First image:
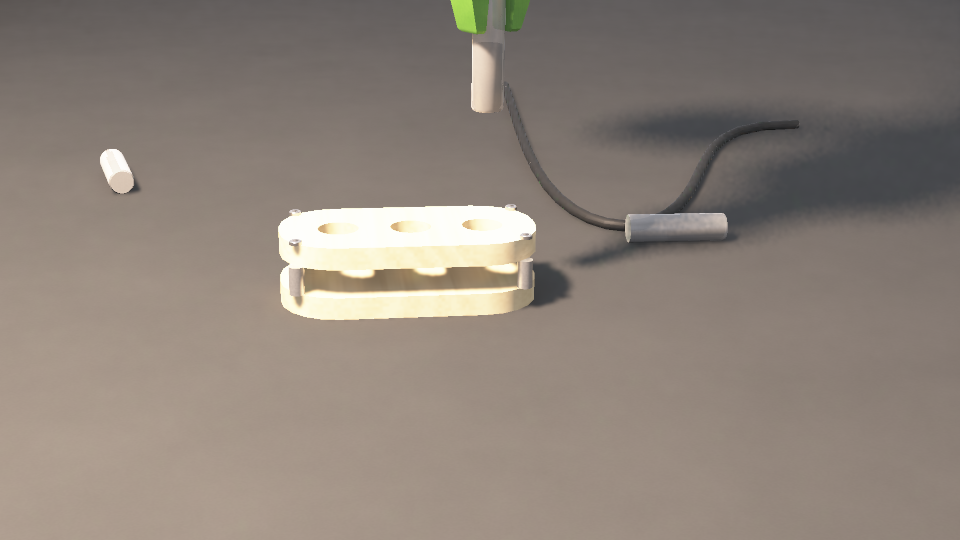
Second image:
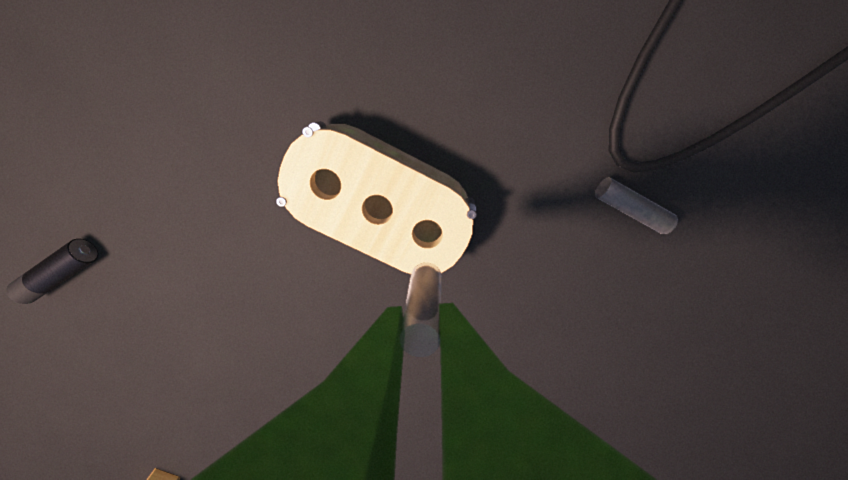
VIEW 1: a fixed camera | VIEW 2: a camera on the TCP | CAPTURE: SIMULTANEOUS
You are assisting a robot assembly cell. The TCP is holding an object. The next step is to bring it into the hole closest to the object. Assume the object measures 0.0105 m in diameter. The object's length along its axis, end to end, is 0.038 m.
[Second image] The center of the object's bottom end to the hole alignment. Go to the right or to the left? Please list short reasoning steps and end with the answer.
Tip at [426, 275], hole at [427, 234]
Gap along the axis ≈ 39.1 mm
Pushed straight in, it lands at [430, 234]
Its miss has a component of 3.5 px to the right
Scale that way ≈ 2.29 px/mm
Offset = 3.5 / 2.29 = 1.5 mm
Answer: Left
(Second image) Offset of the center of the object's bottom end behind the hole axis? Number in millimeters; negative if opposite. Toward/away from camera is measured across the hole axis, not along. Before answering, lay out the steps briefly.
The second image: tip at [426, 275], hole at [427, 234]
The first image: tip at [487, 109], hole at [482, 224]
Let g be the gap along the axis, d the offset away from the second image's camera, and s the offset to the right in the second image
s ≈ 1.5 mm
In the second image it looks 14.0 mm out along the axis: 0.36 g + 0.93 d - 0.01 s = 14.0
In the first image it looks 37.6 mm out along the axis: 0.95 g - 0.26 d + 0.14 s = 37.6
Solving: g = 39.3 mm, d = -0.1 mm
Answer: -0.1
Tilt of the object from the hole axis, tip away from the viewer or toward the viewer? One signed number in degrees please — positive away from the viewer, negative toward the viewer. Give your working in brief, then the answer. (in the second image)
Tip at [426, 275]
30 mm back along its center line: [421, 324]
If it were straight, that would be at [421, 324]
The difference has a component of 0.1 px away from the viewer
At about 3.05 px/mm, that's 0.1 / 3.05 = 0.0 mm
Its rear end leans asin(0.0 / 30) = 0° that way
Answer: 0
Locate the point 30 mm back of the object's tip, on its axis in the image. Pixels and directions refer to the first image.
[488, 17]
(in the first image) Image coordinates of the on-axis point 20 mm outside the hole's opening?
[482, 167]
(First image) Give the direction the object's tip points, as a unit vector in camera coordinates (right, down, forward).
[-0.01, 0.94, 0.33]
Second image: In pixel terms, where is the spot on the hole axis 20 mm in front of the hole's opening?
[424, 252]
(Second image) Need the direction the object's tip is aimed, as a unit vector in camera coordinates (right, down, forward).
[0.05, -0.38, 0.93]
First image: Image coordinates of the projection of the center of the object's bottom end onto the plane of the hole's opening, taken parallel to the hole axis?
[485, 223]
